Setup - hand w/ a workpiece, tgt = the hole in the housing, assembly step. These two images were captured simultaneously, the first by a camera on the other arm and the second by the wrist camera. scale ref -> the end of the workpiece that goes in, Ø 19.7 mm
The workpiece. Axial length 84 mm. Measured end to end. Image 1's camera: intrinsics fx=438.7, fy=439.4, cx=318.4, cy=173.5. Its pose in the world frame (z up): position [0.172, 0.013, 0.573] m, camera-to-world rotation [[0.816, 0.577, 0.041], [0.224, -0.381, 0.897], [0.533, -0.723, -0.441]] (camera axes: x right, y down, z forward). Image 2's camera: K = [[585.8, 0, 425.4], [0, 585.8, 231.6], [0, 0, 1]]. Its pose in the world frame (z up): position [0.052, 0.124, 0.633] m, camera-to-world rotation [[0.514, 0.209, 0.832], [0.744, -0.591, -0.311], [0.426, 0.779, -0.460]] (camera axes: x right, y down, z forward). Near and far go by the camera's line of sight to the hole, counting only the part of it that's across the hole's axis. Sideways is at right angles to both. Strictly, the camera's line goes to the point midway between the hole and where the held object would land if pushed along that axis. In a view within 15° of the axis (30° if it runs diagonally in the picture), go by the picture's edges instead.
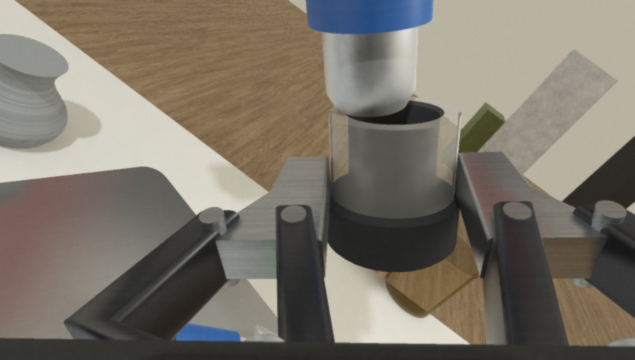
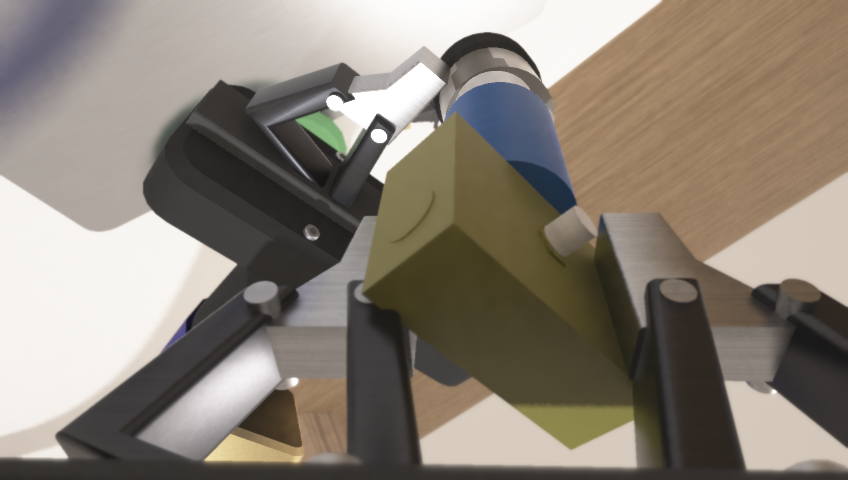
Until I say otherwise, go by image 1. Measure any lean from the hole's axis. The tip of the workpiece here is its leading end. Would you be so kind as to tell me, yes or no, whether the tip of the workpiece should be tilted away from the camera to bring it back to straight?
No

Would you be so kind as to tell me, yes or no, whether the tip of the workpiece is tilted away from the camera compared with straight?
Yes

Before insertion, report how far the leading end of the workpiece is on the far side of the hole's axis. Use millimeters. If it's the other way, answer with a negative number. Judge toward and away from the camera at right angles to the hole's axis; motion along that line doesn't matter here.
2.4

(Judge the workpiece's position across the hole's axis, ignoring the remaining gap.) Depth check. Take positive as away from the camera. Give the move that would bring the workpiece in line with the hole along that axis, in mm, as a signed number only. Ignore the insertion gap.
-2.4

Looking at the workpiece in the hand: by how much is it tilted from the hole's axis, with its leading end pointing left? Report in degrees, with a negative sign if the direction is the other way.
-1
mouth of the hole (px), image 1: [393, 111]
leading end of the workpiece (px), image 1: [370, 103]
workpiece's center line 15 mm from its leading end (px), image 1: [369, 34]
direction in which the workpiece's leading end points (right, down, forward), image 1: [0.07, 0.87, 0.49]
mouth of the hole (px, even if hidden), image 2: [499, 121]
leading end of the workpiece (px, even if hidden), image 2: [493, 103]
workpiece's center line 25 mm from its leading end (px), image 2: [498, 150]
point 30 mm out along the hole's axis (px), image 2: [522, 171]
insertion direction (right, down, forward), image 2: [-0.05, -0.52, 0.85]
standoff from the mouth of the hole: 1.2 mm
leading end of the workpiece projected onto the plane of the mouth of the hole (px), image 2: [492, 102]
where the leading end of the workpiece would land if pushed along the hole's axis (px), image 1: [370, 108]
